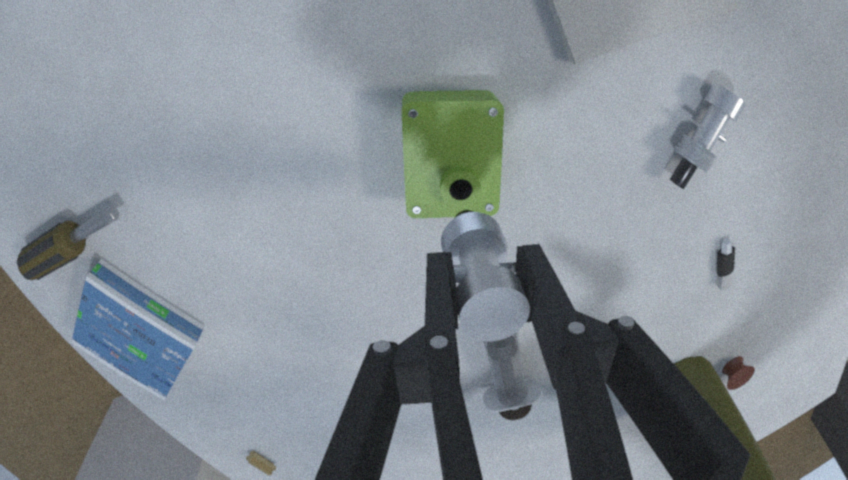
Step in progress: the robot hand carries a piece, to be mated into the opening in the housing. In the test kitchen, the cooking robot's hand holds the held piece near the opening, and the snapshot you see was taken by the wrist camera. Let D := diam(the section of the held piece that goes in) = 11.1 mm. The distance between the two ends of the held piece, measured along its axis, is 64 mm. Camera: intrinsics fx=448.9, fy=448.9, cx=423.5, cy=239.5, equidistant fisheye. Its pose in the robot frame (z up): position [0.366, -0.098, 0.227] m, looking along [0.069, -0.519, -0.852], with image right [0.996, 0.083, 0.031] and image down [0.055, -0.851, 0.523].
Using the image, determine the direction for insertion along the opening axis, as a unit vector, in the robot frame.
[0.00, 0.00, -1.00]

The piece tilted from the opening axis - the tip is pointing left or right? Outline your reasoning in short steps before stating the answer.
Tip at (465, 220)
50 mm back along its center line: (487, 289)
If it were straight, that would be at (481, 289)
The difference has a component of 5.7 px right
At about 2.86 px/mm, that's 5.7 / 2.86 = 2.0 mm
Its rear end leans asin(2.0 / 50) = 2° that way, so its tip points left
Answer: Left

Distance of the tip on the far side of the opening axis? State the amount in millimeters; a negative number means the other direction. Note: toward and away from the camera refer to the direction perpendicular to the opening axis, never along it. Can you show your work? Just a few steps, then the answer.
Tip at (465, 220), opening at (460, 189)
Gap along the axis ≈ 26.2 mm
Pushed straight in, it lands at (459, 194)
Its miss has a component of 4.2 px to the far side
Scale that way ≈ 1.83 px/mm
Offset = 4.2 / 1.83 = 2.3 mm
Answer: +2.3

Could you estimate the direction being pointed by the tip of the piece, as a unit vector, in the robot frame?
[-0.04, 0.00, -1.00]

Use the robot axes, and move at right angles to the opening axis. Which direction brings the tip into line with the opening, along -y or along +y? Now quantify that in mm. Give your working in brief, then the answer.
Move right ≈ 1.0 mm, along [0.95, 0.33, 0.00]
Move to the far side ≈ -2.3 mm, along [0.33, -0.95, 0.00]
y: 1.0 × 0.33 + -2.3 × -0.95 = 2.5 mm
Answer: +y, 2.5 mm

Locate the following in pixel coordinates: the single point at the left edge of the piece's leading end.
(454, 223)

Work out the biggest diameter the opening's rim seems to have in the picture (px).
24 px

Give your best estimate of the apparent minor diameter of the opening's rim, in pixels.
21 px

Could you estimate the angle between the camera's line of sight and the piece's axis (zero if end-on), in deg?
30 degrees

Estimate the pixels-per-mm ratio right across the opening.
2.0

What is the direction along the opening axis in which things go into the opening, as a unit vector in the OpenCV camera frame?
[-0.03, -0.52, 0.85]

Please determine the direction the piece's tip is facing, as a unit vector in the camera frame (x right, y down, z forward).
[-0.07, -0.52, 0.85]
